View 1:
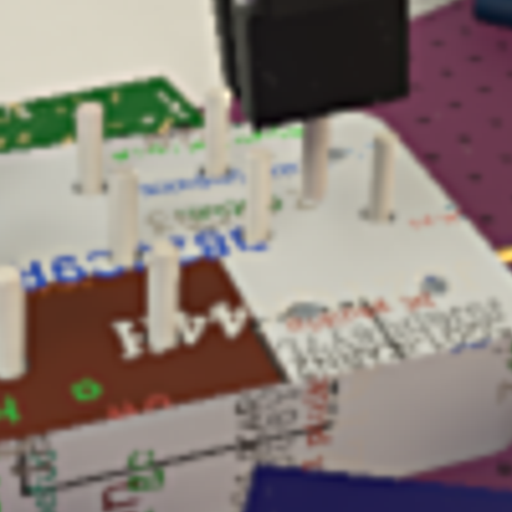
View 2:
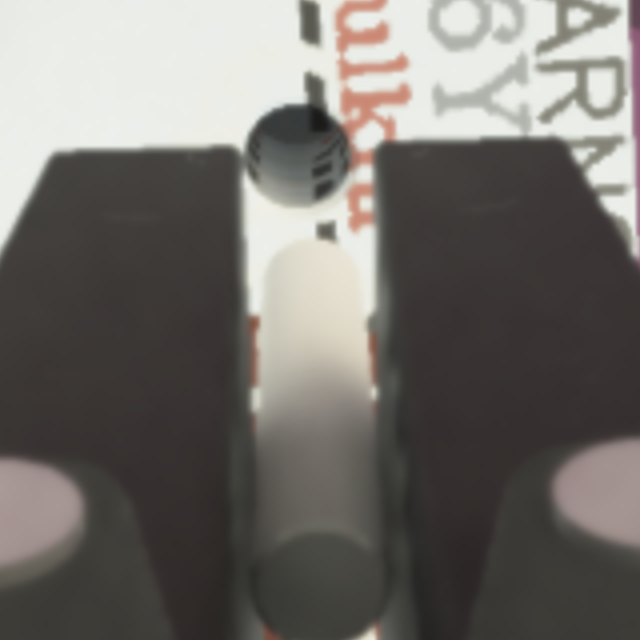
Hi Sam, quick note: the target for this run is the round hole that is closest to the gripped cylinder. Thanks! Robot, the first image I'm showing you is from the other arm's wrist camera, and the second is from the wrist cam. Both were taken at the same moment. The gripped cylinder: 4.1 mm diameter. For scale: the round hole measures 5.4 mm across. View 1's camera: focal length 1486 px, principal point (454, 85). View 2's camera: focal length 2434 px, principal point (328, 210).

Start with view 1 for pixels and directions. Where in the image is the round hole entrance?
(303, 308)
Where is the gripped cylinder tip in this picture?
(312, 195)
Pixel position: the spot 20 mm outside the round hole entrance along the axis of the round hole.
(310, 200)
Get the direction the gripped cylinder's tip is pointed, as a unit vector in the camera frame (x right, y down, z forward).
[-0.10, 0.89, 0.45]
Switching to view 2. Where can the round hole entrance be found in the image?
(297, 158)
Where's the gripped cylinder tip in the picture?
(311, 285)
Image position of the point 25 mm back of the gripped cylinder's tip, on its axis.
(318, 528)
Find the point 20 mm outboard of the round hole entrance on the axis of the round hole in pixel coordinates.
(298, 276)
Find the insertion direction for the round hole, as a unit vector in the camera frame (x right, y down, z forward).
[-0.02, -0.26, 0.96]
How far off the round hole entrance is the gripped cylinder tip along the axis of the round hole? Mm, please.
21.2 mm
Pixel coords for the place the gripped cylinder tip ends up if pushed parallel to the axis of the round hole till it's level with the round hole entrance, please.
(308, 158)
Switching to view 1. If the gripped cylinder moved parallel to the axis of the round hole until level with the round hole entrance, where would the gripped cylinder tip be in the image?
(304, 310)
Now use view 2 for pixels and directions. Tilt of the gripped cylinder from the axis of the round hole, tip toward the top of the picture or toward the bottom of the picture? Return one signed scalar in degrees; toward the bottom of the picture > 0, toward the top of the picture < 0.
-0.4
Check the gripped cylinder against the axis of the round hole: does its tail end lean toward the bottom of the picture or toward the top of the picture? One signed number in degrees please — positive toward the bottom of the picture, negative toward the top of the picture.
+0.4
